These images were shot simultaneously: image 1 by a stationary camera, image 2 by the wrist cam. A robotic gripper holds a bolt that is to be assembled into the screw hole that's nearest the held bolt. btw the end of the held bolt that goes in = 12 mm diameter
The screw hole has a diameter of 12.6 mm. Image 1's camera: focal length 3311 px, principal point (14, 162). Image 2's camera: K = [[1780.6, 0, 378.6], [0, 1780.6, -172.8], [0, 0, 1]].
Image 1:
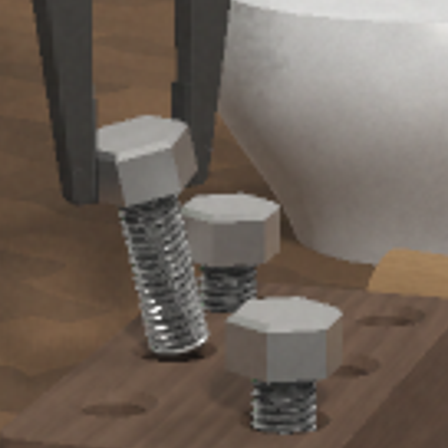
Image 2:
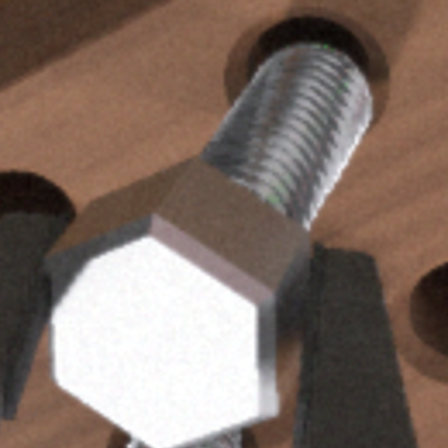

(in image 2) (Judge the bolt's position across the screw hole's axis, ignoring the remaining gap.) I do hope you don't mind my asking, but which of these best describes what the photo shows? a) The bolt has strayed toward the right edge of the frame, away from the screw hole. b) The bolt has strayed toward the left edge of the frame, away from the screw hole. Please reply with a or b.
a

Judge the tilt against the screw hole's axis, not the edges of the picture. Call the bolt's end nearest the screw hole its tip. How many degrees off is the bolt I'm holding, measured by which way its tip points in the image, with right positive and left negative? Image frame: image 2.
13°
